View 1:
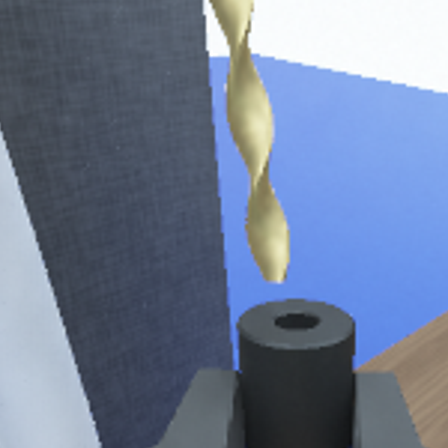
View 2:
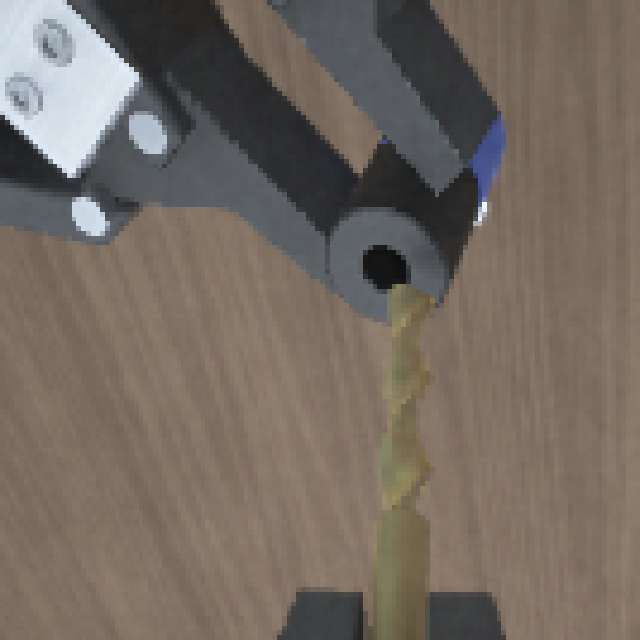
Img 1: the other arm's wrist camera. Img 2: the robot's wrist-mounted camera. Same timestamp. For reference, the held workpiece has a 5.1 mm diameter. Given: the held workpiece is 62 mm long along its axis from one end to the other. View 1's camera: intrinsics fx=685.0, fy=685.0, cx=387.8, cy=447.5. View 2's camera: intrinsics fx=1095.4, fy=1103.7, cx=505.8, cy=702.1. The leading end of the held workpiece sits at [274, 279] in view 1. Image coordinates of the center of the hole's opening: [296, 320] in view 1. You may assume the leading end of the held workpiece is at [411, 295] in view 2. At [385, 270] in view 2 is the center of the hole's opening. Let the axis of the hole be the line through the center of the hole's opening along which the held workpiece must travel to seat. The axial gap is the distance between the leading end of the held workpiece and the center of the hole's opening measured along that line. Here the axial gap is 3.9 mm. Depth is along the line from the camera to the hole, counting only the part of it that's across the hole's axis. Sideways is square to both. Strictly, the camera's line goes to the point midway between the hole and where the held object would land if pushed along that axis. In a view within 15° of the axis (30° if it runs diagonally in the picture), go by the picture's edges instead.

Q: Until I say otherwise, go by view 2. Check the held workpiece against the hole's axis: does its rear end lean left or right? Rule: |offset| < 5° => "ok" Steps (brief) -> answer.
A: Leading end at [411, 295]
30 mm back along its center line: [404, 491]
If it were straight, that would be at [330, 477]
The difference has a component of 72.1 px right
At about 10.9 px/mm, that's 72.1 / 10.9 = 6.6 mm
Its rear end leans asin(6.6 / 30) = 13° that way, so its leading end points left
Answer: right

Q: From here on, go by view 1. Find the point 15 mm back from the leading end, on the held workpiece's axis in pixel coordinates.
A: [254, 145]

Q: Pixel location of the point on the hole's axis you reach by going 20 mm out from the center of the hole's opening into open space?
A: [292, 142]

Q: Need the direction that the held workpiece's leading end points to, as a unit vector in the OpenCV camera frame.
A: [0.09, 0.91, 0.40]

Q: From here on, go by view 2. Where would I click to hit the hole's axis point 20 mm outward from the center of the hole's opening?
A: [333, 379]

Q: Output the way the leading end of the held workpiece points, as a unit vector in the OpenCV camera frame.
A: [-0.03, -0.82, 0.57]

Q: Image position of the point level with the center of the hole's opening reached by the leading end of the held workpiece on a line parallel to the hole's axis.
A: [420, 276]

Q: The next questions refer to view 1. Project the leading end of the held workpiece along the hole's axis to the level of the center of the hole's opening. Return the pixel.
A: [275, 309]

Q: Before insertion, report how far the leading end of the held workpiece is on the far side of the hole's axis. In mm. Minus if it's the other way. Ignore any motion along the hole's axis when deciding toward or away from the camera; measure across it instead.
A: 3.2

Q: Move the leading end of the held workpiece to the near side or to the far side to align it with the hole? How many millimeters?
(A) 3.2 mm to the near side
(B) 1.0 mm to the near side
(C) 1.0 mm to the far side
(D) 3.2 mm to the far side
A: A
